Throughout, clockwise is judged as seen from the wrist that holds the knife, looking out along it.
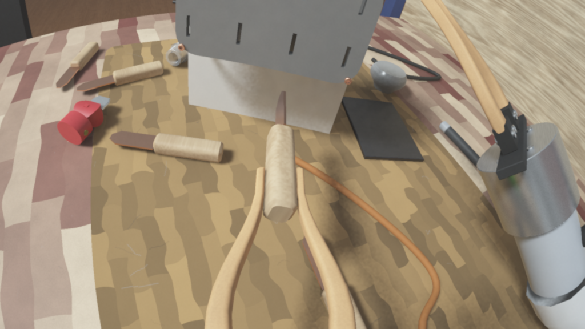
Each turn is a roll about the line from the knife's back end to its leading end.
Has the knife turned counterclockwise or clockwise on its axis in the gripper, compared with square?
Clockwise
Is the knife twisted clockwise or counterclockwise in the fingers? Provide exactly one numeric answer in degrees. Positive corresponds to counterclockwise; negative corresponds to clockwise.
-19
